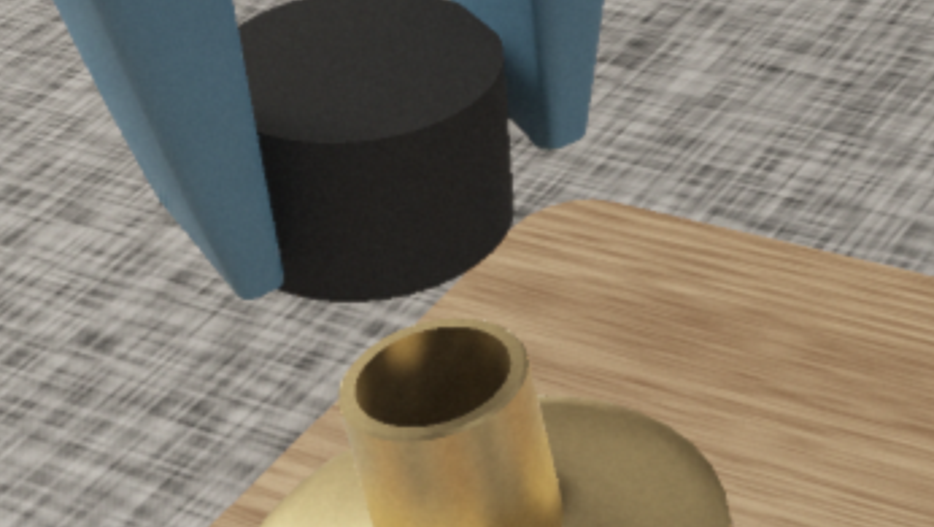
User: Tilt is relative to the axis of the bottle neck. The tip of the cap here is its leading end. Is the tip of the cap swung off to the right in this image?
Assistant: No.
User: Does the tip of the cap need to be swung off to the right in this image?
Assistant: Yes.
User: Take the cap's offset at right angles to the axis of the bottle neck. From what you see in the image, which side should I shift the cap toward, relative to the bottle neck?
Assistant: The right
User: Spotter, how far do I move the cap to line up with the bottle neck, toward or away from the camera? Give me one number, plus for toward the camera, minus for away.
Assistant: +3.6 mm
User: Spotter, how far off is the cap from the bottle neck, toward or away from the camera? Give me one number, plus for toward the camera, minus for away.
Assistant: -3.6 mm
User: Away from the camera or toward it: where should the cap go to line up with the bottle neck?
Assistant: Toward it
